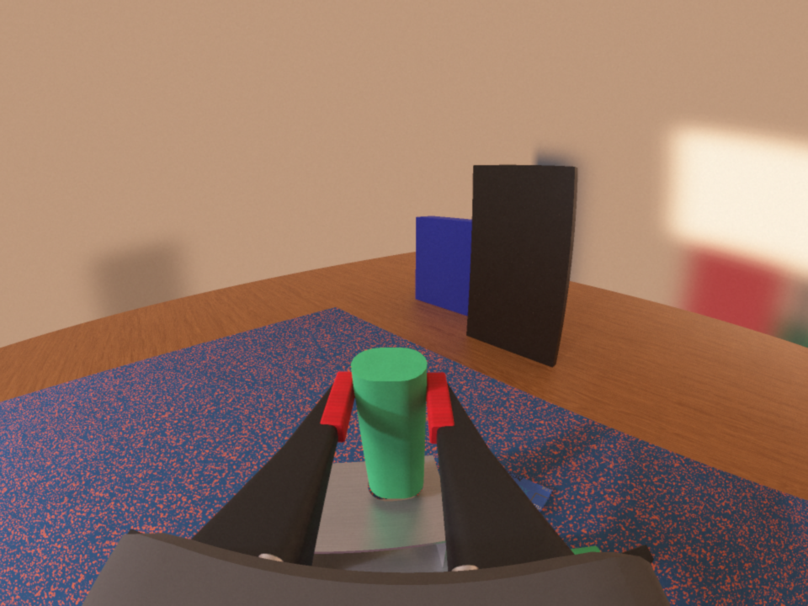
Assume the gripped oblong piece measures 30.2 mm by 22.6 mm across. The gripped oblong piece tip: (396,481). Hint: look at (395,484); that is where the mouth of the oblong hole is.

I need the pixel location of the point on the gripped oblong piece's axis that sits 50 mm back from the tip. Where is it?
(392,421)
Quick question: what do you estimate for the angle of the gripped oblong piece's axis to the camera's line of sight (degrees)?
34°
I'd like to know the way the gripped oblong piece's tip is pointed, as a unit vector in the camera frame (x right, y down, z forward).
[0.01, 0.90, 0.44]
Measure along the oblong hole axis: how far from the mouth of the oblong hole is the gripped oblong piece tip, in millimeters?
8.1 mm
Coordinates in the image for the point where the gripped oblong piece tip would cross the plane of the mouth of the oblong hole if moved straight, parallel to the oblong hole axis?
(396,490)
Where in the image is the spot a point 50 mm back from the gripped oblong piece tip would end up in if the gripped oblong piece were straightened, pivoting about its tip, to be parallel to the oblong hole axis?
(394,412)
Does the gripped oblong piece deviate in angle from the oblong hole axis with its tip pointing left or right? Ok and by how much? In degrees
right, 1°
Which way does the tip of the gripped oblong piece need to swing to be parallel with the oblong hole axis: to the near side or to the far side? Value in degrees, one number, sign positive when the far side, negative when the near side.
-7
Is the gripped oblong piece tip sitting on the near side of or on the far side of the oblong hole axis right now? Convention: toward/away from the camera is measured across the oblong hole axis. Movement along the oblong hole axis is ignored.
near side
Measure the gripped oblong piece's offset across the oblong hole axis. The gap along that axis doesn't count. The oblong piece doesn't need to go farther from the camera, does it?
Yes, it does.
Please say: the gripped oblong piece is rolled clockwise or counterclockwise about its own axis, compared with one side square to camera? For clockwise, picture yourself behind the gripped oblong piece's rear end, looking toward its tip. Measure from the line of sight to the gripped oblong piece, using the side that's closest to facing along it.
clockwise
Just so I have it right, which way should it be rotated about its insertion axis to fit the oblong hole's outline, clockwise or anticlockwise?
Anticlockwise
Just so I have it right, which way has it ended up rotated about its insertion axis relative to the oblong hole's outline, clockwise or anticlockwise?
Clockwise
